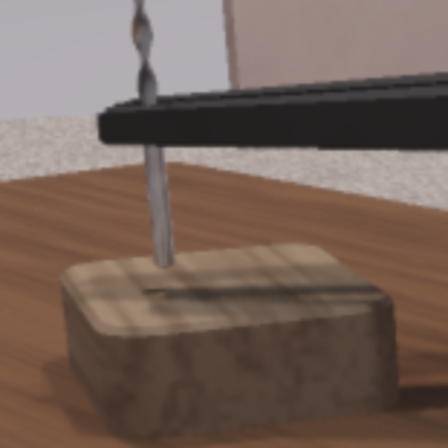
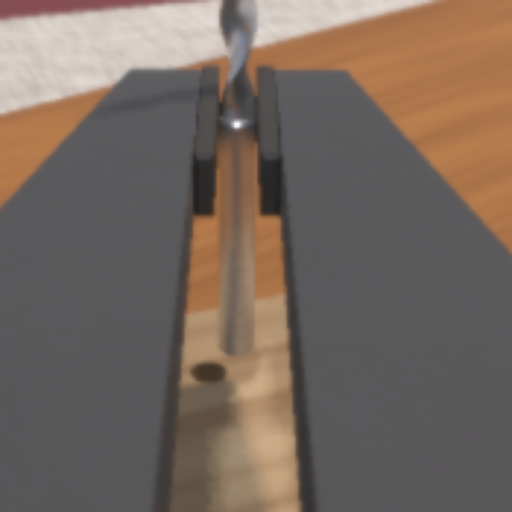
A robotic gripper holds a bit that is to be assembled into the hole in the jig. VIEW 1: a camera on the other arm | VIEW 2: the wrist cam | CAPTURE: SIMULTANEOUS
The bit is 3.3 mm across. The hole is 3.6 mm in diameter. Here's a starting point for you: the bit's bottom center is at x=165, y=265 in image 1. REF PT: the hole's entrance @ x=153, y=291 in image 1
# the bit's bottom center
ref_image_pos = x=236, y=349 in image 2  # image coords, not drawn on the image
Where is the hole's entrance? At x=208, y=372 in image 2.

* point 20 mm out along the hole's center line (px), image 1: x=140, y=167
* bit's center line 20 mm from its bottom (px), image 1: x=153, y=142
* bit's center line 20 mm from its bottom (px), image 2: x=237, y=152
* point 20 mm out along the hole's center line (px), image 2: x=208, y=181
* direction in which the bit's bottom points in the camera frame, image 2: [-0.01, 0.94, 0.34]
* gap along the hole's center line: 4 mm
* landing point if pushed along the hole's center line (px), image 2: x=236, y=382
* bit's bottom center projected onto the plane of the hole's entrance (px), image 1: x=167, y=287
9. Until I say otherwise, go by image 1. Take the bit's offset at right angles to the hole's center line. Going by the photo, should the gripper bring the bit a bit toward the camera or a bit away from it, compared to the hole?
A bit toward the camera, 2 mm.
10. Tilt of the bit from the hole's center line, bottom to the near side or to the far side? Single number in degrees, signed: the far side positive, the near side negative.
0
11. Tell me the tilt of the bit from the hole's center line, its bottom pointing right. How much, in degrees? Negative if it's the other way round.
0
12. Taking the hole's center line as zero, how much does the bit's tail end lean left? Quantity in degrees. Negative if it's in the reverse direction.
0
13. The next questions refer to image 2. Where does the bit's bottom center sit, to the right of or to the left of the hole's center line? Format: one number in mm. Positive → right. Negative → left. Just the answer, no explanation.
3
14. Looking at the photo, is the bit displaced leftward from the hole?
No
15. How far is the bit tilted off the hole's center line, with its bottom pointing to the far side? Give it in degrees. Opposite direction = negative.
0
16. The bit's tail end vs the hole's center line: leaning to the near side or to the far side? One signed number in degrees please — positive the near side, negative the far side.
0
